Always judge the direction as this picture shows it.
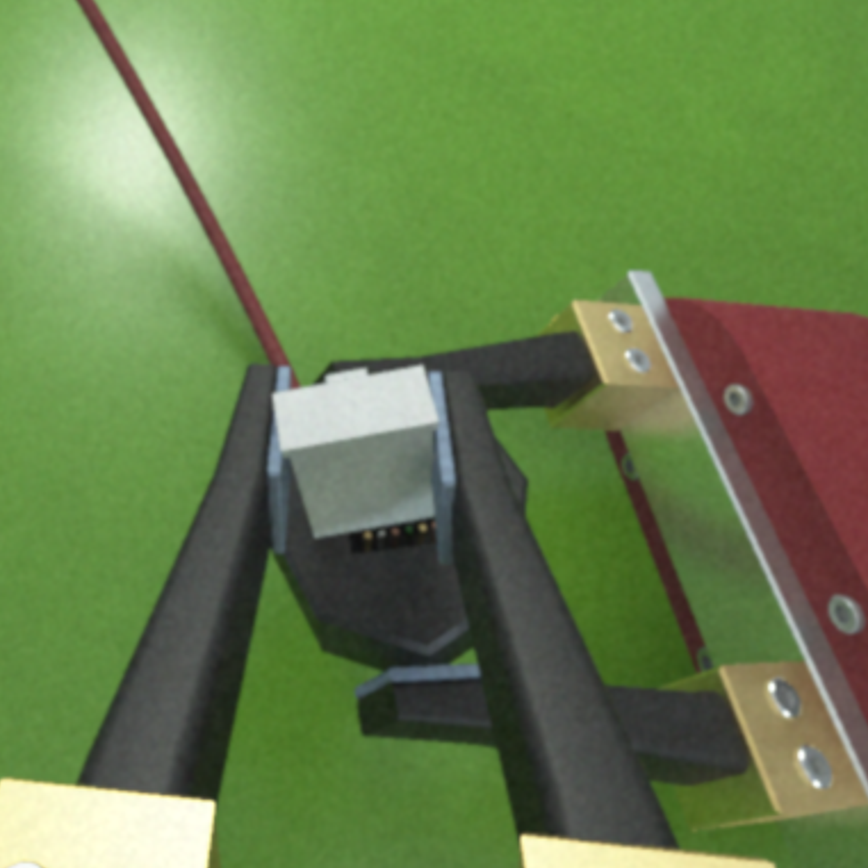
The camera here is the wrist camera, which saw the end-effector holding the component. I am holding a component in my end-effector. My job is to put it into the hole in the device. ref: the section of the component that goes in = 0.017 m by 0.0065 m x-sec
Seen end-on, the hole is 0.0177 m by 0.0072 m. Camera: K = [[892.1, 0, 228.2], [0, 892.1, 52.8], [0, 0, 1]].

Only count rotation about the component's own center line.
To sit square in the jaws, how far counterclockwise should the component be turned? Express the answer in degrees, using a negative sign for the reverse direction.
-11.6

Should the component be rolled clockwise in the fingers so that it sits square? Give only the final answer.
Yes
